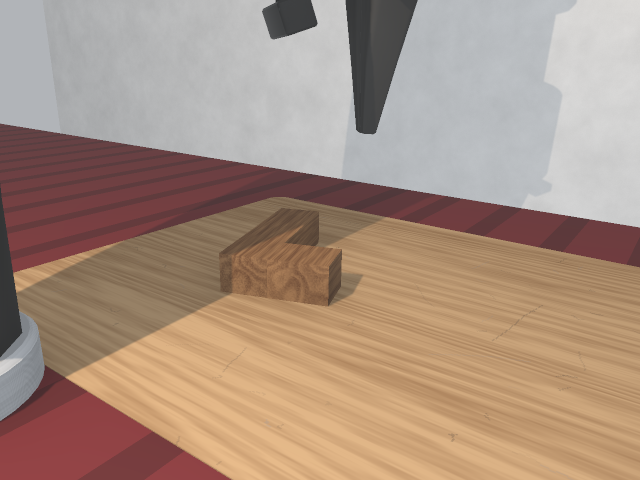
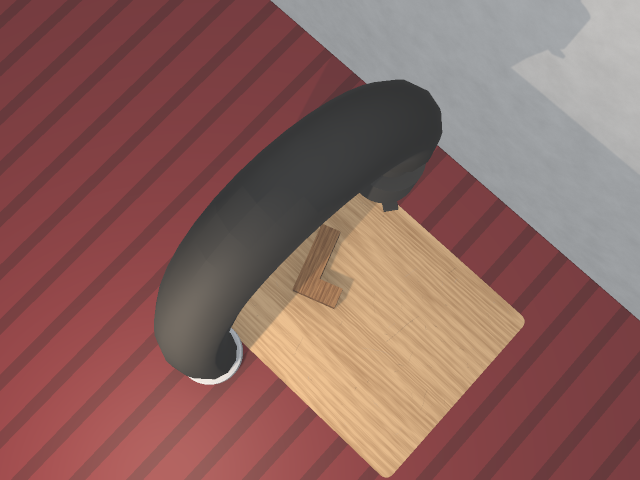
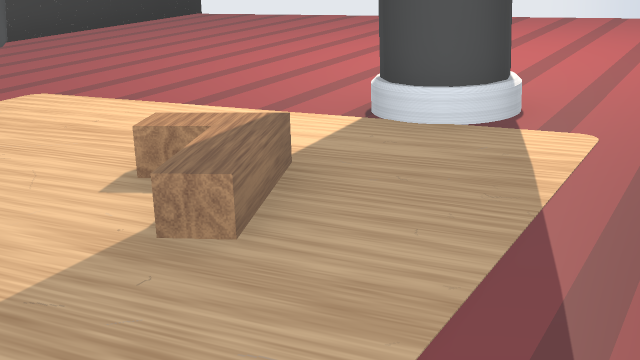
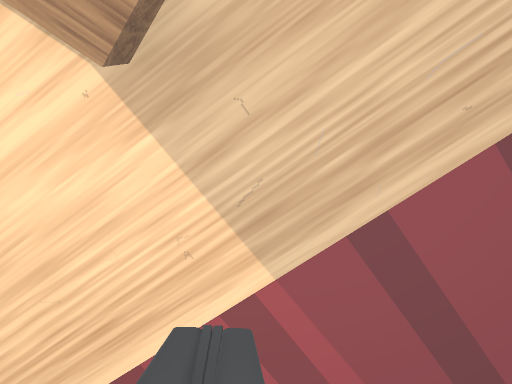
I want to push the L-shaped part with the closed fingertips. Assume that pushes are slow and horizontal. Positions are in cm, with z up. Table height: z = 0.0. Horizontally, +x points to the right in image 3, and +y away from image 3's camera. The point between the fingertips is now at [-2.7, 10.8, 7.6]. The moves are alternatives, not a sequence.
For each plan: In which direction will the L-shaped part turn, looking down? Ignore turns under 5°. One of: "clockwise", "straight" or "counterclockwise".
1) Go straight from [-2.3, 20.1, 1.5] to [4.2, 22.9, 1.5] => counterclockwise
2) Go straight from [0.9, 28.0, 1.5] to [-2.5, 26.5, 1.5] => counterclockwise
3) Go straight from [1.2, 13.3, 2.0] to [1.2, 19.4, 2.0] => straight
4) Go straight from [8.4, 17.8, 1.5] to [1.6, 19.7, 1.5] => clockwise
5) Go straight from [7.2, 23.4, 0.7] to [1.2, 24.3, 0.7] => counterclockwise
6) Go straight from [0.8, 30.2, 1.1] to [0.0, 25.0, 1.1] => counterclockwise
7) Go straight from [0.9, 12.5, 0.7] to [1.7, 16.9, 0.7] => straight
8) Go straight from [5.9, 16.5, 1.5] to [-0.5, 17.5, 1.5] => clockwise
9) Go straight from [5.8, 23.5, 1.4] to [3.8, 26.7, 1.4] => counterclockwise
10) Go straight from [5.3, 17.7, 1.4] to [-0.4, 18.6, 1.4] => clockwise
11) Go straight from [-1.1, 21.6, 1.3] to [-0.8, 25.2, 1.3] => clockwise
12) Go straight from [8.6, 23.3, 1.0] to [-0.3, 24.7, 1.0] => counterclockwise
